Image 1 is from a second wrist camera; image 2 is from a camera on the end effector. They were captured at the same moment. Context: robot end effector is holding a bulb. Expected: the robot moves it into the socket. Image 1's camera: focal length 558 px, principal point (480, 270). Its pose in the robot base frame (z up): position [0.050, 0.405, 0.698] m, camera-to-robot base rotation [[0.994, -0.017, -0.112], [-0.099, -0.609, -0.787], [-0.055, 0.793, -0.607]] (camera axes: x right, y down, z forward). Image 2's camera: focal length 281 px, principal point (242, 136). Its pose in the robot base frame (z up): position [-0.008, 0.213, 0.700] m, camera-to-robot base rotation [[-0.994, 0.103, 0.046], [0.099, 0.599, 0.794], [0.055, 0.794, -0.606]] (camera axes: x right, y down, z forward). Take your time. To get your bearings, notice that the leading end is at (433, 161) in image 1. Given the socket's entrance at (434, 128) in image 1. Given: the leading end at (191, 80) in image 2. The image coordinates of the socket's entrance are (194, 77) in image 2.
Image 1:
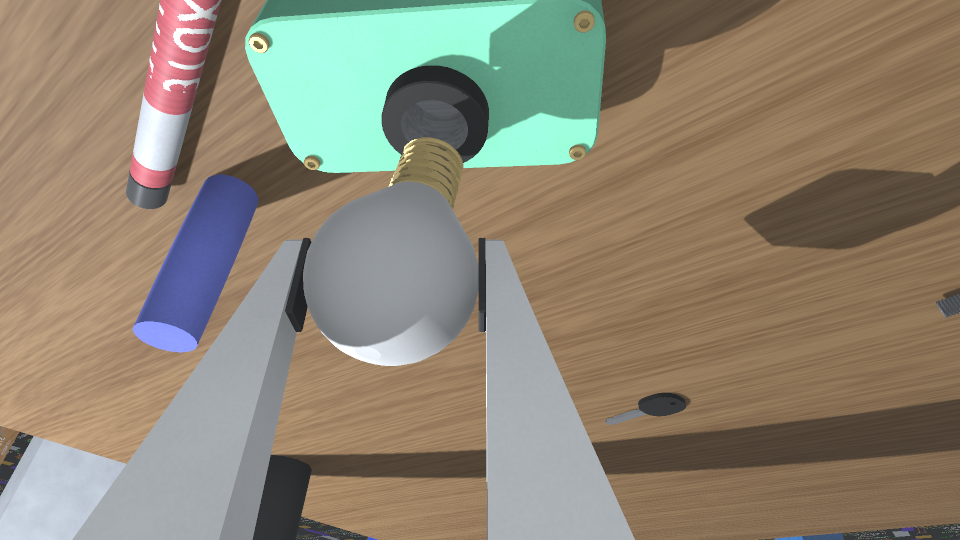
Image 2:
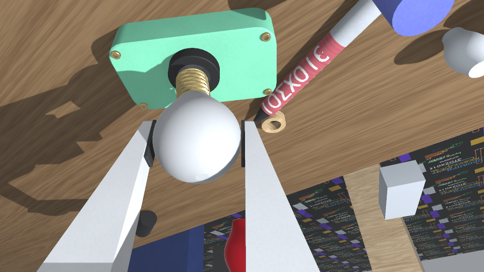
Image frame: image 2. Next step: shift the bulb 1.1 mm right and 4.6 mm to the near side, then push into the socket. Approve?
Not yet. That move goes the wrong way. Swing the bulb's rear end 6.9° left, pivoting on its leading end. Shift the bulb 1.1 mm right and 4.6 mm to the far side. Then guide it straight in.

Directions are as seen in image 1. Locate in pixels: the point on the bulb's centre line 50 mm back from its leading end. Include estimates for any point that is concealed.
(379, 319)

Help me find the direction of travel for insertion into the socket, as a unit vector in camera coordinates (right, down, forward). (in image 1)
[0.05, -0.79, 0.61]

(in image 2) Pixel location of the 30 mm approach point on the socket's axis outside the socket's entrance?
(191, 118)

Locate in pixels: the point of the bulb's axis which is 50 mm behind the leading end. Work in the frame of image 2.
(200, 160)

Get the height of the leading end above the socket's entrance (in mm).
7.5 mm

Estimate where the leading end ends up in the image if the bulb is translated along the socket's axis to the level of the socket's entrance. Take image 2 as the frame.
(192, 70)

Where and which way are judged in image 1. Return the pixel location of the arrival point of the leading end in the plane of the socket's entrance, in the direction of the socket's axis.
(436, 142)
